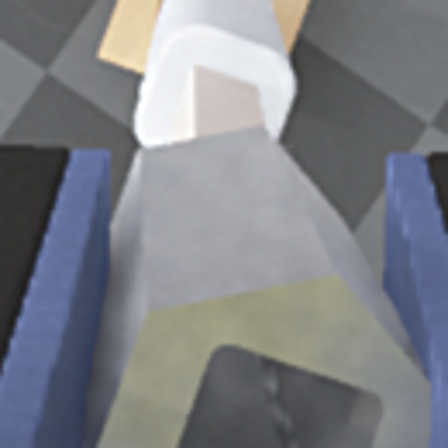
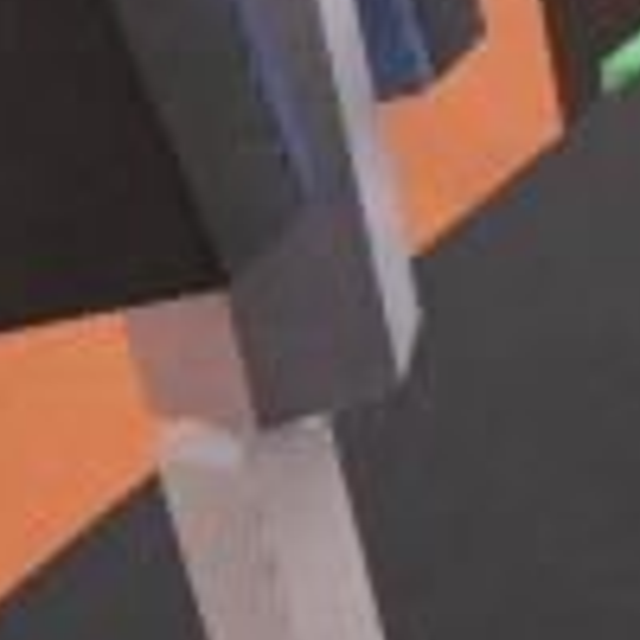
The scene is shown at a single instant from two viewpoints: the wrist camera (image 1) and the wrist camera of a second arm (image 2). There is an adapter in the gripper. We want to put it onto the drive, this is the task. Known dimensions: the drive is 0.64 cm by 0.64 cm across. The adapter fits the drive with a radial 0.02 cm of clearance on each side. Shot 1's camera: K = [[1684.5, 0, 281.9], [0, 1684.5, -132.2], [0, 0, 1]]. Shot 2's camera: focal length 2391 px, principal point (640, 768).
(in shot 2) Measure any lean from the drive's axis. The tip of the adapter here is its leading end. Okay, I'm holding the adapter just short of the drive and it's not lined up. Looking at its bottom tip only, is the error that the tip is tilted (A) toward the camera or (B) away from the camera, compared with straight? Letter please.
B

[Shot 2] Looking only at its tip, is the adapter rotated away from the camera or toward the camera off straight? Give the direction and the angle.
Away from the camera, 3.4°

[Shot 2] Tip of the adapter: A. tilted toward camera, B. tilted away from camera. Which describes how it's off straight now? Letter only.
B

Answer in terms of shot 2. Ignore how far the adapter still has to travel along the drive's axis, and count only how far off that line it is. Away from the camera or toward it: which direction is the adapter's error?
Toward the camera.

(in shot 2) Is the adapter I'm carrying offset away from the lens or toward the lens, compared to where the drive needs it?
It's offset toward the lens.

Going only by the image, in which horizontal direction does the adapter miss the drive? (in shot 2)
Rightward
